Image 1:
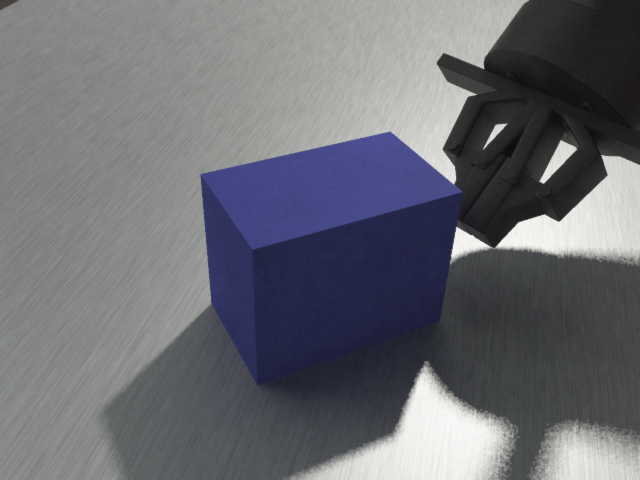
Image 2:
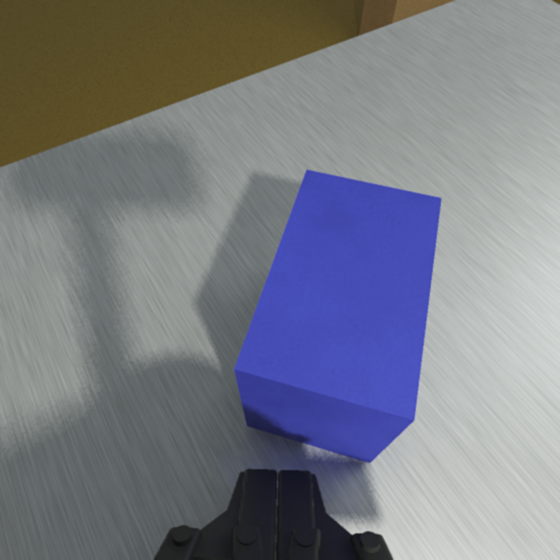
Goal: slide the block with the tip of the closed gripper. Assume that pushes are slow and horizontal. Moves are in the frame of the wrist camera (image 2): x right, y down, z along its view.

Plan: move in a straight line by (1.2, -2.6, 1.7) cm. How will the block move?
It slides along with almost no turn.

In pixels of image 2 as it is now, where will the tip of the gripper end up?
(313, 388)

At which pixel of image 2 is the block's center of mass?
(338, 318)

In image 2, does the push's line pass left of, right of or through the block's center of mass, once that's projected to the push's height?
Through it
